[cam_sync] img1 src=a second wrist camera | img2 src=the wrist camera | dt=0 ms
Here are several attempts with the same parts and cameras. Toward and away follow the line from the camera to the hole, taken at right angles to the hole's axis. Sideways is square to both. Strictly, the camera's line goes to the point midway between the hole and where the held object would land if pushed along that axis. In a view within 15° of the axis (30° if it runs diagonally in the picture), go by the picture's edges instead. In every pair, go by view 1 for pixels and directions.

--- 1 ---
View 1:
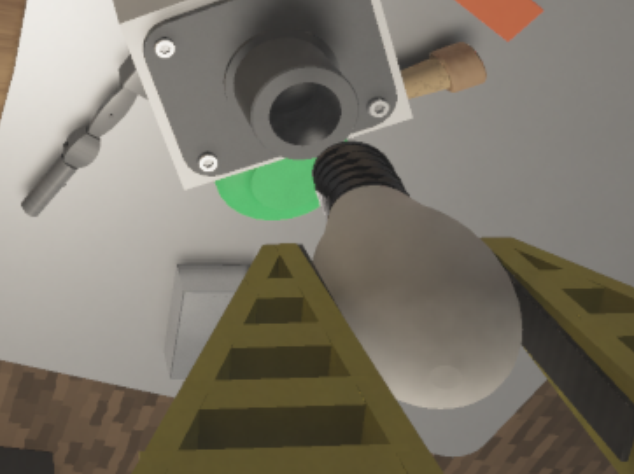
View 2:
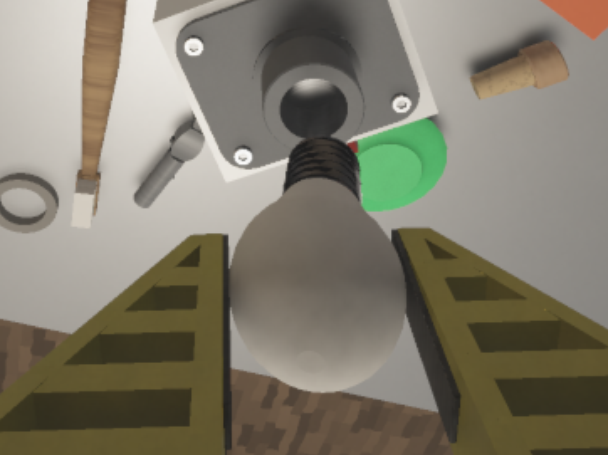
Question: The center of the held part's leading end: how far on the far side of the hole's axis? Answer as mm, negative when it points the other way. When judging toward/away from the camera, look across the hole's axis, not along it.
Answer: -1.7

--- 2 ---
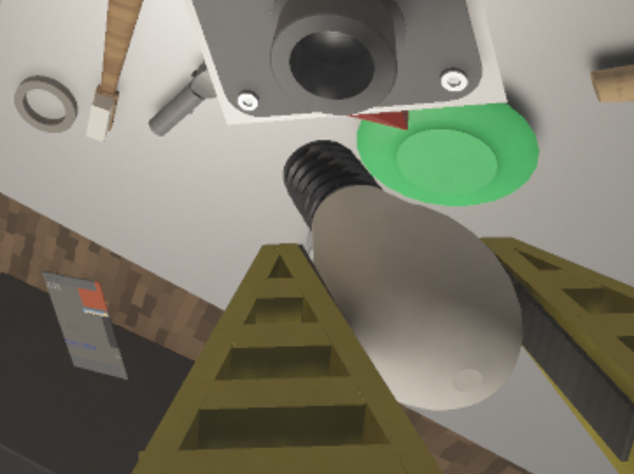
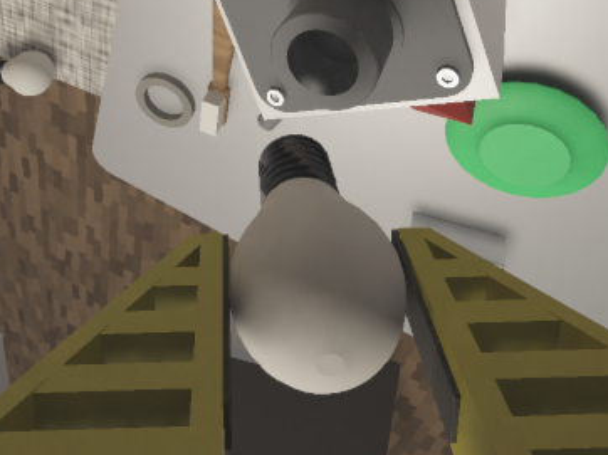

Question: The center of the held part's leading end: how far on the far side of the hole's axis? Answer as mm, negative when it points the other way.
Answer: 12.0

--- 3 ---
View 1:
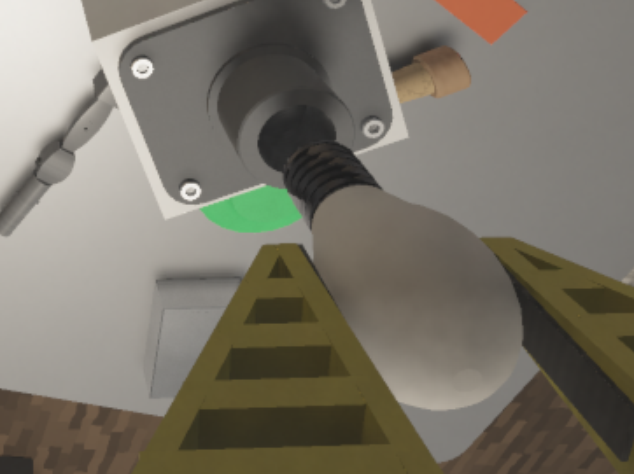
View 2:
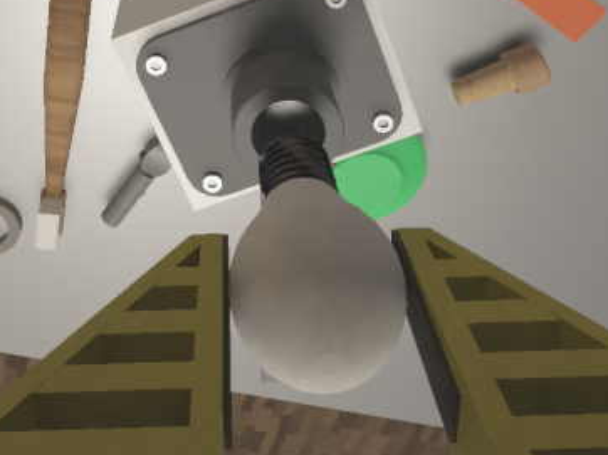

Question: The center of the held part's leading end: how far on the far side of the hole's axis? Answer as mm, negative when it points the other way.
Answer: 0.0
